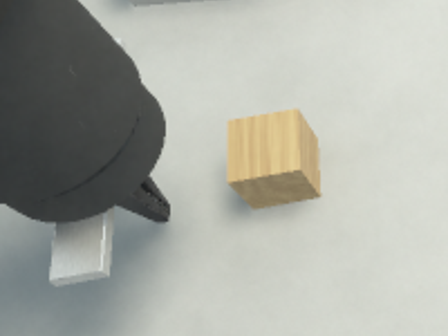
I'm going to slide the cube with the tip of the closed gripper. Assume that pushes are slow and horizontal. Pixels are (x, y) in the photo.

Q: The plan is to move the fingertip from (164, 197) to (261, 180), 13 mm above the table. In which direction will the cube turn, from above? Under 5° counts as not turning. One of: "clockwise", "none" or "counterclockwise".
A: counterclockwise
